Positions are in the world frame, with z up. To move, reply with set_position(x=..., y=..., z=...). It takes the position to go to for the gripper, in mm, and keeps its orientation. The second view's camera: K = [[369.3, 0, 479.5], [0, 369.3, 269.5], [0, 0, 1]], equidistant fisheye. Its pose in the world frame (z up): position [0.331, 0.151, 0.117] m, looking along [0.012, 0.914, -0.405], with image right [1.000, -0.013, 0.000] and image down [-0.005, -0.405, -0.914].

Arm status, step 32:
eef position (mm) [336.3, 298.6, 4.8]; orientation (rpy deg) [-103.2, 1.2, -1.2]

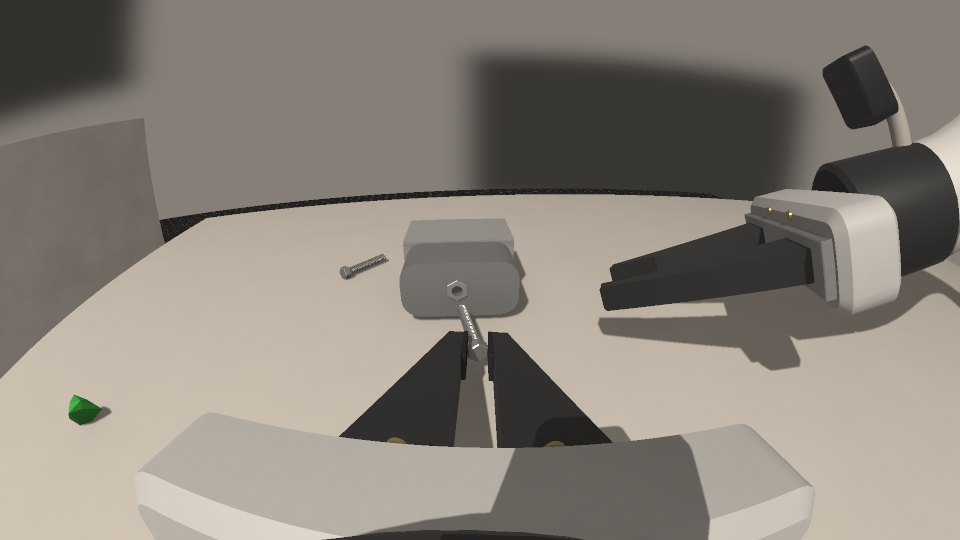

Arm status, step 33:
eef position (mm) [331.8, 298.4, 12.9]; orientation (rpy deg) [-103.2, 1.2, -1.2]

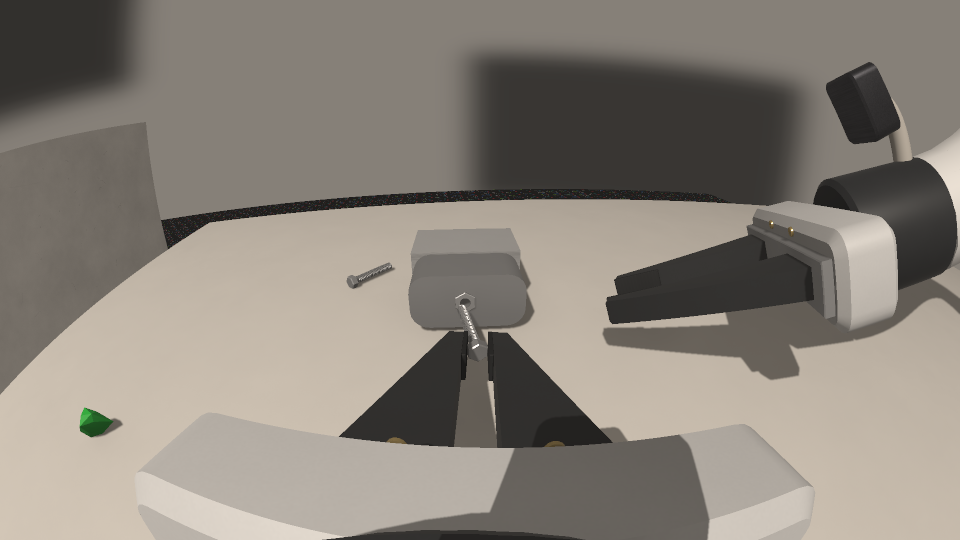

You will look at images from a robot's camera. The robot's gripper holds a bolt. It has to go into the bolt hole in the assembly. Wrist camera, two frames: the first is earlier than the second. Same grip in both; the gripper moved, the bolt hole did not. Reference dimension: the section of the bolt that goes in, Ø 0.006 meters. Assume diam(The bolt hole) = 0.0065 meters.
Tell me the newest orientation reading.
[-103.2, 1.2, -1.2]
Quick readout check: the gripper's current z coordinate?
12.9 mm
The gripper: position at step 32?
[336.3, 298.6, 4.8]
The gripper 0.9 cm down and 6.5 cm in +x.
set_position(x=396.8, y=298.4, z=3.9)
